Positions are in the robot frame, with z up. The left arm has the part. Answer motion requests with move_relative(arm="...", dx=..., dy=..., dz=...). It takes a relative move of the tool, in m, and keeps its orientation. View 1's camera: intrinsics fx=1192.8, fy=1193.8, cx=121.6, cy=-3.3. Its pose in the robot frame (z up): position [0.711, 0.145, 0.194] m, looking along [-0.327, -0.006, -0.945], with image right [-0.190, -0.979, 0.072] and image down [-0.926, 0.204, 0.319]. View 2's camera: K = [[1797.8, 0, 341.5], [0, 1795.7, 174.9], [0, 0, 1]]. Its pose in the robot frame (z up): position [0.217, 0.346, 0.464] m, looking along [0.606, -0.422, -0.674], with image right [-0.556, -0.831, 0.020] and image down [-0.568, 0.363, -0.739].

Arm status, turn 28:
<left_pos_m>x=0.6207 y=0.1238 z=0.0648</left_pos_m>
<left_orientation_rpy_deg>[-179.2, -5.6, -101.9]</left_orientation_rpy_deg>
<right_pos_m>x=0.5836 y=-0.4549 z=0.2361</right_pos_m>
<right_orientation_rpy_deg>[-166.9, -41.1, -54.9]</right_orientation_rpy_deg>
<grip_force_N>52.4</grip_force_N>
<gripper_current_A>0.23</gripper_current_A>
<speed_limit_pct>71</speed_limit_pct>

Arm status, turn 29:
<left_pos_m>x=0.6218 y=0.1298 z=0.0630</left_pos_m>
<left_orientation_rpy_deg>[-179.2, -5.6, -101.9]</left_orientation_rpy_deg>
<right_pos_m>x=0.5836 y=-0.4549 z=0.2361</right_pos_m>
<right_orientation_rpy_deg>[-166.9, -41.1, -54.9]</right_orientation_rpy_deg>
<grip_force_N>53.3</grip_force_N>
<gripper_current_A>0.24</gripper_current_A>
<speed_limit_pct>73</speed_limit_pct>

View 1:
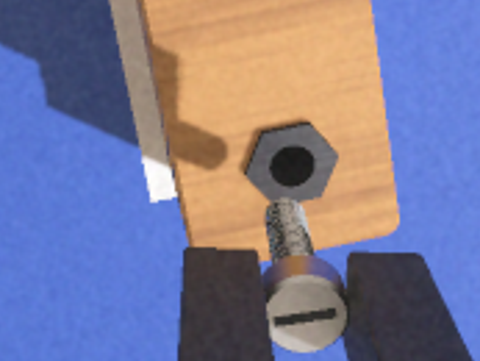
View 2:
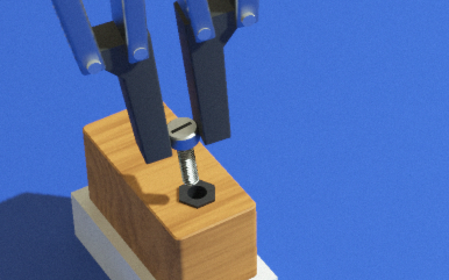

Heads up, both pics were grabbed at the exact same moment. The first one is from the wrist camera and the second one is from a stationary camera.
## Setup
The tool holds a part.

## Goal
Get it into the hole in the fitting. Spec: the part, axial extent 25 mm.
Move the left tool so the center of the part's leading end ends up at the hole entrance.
move_relative(arm="left", dx=0.0023, dy=-0.0035, dz=-0.0095)
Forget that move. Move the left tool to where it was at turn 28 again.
move_relative(arm="left", dx=-0.0011, dy=-0.0060, dz=0.0018)
